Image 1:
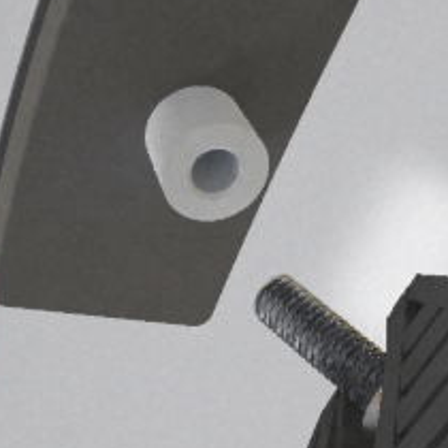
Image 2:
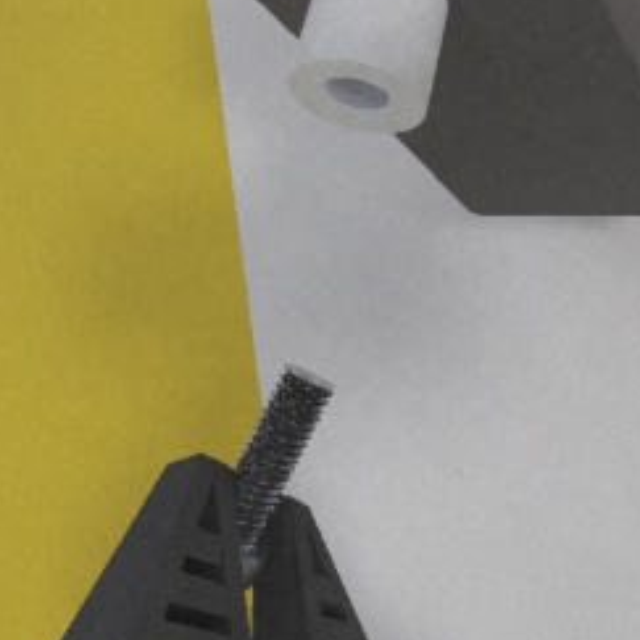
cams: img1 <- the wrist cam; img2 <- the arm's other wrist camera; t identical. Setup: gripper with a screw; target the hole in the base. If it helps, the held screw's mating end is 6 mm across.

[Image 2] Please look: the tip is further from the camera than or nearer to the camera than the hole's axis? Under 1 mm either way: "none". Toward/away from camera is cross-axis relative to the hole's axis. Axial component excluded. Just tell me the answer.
none
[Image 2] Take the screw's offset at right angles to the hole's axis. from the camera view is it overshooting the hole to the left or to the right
to the right
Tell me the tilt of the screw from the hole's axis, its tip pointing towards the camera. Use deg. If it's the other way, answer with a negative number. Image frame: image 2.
17
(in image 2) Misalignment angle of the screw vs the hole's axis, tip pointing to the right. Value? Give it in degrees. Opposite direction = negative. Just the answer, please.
11
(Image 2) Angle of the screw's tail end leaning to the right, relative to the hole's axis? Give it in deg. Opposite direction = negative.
-11
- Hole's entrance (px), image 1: [216, 173]
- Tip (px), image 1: [273, 296]
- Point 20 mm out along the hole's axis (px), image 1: [257, 250]
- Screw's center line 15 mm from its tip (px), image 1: [368, 376]
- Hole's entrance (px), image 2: [356, 98]
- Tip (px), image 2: [311, 375]
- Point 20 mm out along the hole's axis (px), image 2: [312, 262]
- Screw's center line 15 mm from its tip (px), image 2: [245, 503]
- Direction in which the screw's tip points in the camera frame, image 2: [0.44, -0.90, -0.03]
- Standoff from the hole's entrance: 0.0316 m
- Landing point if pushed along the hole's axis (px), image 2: [381, 102]
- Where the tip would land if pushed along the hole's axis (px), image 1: [203, 161]
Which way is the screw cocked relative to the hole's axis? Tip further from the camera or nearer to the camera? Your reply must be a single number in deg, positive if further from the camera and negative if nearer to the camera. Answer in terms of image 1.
-10
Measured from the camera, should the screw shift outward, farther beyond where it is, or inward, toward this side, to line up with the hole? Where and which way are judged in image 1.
Outward
